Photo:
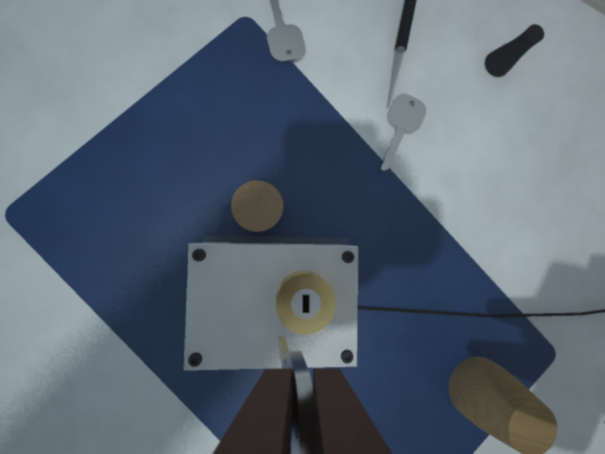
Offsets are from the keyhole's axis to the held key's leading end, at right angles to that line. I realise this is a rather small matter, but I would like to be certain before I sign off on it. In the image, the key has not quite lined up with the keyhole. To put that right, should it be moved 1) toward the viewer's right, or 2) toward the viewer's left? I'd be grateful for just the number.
1
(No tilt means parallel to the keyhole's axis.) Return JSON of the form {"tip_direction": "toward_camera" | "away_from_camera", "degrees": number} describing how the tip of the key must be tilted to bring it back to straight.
{"tip_direction": "away_from_camera", "degrees": 3}
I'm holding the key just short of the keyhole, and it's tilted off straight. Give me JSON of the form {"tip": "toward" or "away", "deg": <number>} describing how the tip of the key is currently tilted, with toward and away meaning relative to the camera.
{"tip": "toward", "deg": 3}
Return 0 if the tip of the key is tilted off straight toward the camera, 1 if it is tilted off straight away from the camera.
0
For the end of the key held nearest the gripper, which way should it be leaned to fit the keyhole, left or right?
left
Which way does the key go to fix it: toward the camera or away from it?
Toward the camera, 10 mm.
